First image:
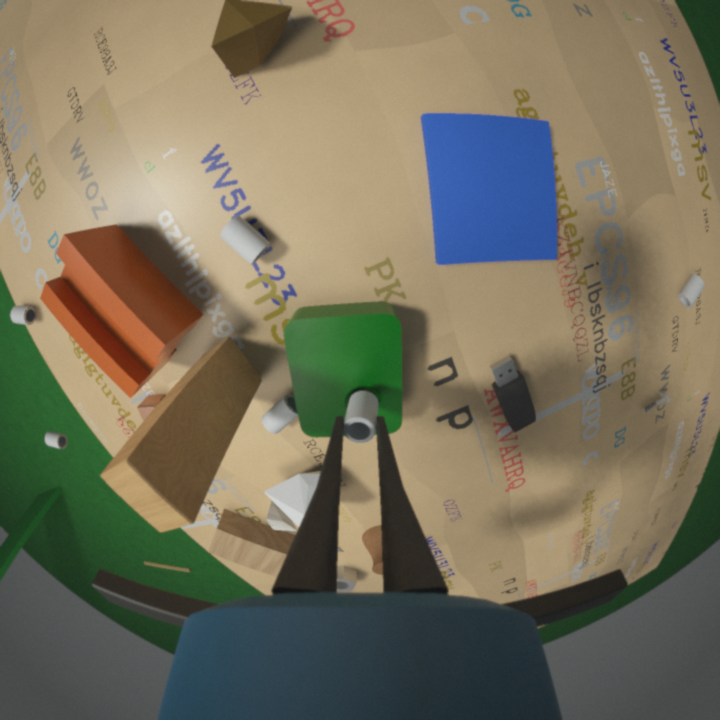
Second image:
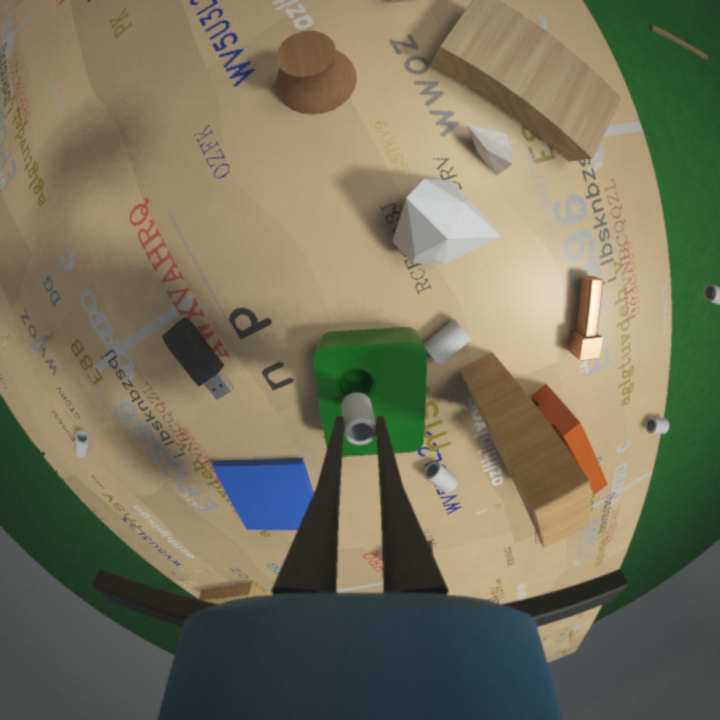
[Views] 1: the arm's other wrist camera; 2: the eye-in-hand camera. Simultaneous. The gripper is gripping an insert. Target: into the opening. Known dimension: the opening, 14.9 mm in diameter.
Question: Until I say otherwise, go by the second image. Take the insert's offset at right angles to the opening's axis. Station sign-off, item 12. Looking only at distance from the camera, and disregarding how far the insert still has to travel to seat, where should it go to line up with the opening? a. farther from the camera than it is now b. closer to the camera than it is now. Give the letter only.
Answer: b
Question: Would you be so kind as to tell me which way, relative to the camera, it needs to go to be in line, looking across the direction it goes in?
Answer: Toward the camera
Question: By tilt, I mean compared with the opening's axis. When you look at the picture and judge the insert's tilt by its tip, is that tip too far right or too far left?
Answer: The tip is too far left.
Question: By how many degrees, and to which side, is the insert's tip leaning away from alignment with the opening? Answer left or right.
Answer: 6 degrees, left
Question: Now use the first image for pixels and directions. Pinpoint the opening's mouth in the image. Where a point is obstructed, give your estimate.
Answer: [364, 402]
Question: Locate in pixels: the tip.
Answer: [363, 403]
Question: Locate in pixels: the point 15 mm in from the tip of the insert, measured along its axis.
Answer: [360, 424]
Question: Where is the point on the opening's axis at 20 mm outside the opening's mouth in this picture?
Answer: [364, 429]
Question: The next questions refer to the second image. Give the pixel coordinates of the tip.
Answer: [356, 405]
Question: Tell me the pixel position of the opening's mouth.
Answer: [355, 385]
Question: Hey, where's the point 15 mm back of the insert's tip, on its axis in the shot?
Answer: [359, 426]
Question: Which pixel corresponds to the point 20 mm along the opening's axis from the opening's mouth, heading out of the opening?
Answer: [355, 411]
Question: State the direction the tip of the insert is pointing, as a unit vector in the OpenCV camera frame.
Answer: [-0.10, -0.42, 0.90]
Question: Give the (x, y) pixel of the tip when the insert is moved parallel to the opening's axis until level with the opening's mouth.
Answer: [356, 395]
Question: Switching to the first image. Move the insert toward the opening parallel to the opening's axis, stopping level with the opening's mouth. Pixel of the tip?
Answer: [363, 393]
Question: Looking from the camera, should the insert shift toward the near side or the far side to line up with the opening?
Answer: Far side
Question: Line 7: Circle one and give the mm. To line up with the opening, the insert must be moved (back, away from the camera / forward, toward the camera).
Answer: Back, away from the camera, 5 mm
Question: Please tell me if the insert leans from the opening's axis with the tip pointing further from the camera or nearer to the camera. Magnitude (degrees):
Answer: 0 degrees
